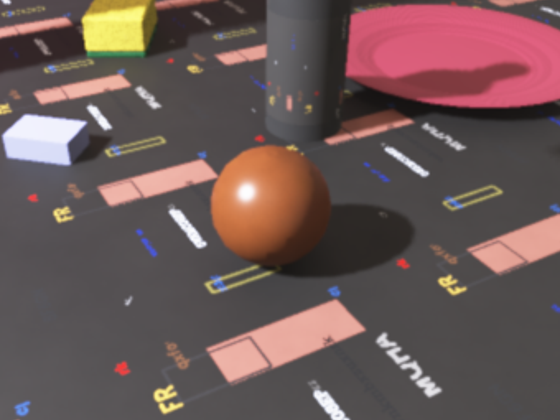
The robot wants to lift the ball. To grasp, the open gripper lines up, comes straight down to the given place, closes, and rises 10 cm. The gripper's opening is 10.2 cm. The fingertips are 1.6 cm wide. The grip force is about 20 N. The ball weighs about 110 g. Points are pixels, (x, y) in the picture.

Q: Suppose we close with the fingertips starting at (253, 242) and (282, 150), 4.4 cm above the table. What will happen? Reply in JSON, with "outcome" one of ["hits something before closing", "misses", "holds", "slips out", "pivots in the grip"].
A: {"outcome": "holds"}
